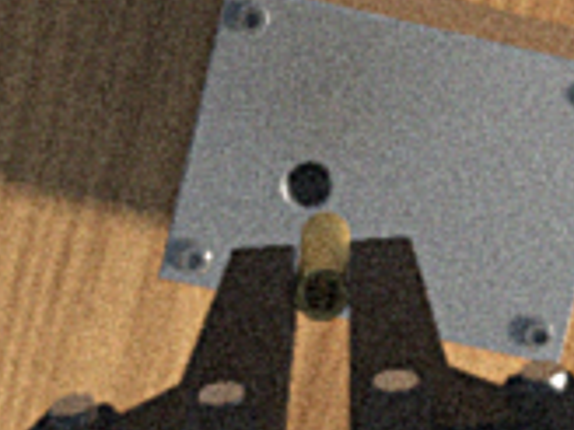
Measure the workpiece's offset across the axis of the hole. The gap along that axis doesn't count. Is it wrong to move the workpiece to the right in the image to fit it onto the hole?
Yes
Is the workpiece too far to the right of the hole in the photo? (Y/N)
Y
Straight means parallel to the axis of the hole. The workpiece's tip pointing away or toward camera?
away
